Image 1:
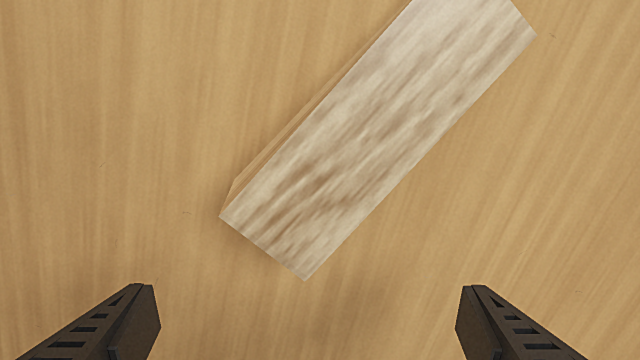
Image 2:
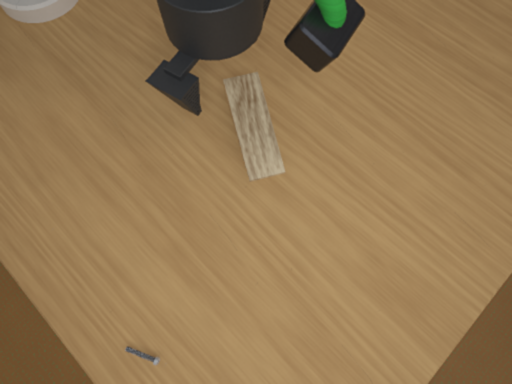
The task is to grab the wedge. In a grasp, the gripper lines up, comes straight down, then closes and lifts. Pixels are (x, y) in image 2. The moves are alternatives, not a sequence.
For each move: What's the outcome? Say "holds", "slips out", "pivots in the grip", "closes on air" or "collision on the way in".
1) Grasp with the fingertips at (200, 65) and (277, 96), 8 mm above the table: slips out
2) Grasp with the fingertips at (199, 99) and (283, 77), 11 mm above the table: holds
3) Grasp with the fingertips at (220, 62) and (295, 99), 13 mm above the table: slips out
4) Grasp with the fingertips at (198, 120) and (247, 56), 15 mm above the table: slips out
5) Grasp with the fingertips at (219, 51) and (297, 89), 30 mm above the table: closes on air
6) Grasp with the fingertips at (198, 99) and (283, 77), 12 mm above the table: holds
